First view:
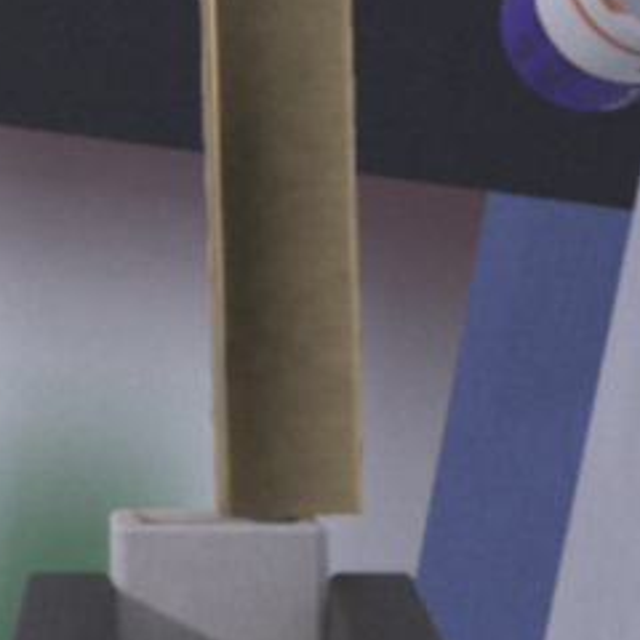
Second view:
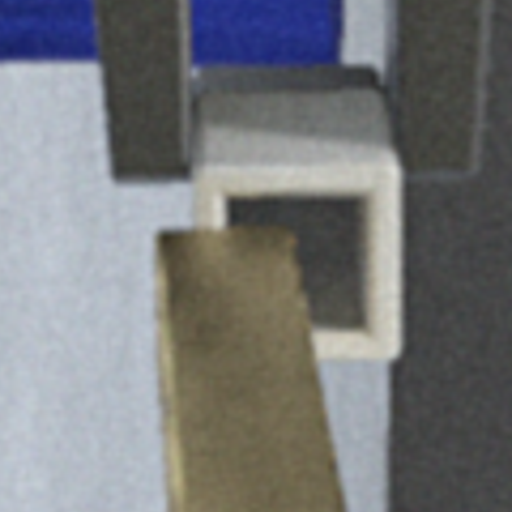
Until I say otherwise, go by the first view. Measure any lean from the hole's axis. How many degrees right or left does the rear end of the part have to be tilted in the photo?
2° right.
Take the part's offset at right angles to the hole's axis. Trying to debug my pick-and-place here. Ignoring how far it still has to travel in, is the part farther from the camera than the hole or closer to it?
Farther
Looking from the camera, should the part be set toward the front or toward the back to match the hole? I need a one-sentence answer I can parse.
It should be set toward the front.
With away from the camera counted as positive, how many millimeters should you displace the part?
-2 mm
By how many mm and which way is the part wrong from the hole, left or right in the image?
5 mm right
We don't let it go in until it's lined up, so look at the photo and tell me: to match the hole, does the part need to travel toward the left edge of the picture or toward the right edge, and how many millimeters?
Toward the left edge, 5 mm
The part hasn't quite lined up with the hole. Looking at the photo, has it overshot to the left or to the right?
It has overshot to the right.
